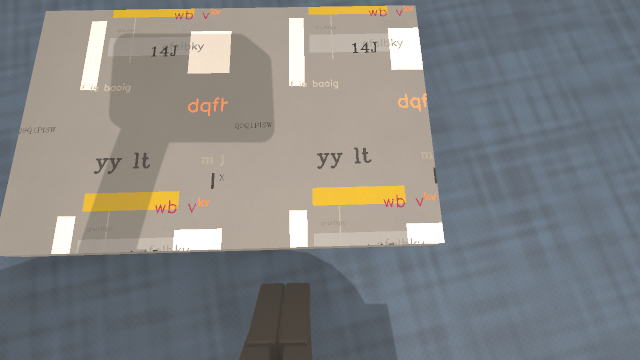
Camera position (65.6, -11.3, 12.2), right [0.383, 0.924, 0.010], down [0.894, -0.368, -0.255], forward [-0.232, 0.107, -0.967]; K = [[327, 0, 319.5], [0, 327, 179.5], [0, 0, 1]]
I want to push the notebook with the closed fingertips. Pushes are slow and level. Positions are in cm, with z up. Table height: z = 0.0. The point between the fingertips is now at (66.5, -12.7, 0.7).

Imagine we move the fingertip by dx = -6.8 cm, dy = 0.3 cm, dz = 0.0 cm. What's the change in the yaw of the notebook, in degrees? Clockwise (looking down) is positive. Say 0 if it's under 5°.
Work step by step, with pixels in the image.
The push goes from (286, 311) to (229, 131).
In the image, it goes mostly up.
The center of mass is at (231, 123).
The push's line passes through the center of mass.
Pushing up, through the center of mass, slides it with almost no turn.
Answer: 0

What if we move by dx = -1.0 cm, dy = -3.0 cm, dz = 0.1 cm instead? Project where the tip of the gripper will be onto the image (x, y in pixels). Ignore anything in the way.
(188, 319)

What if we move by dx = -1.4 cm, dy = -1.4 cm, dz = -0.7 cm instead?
(236, 287)
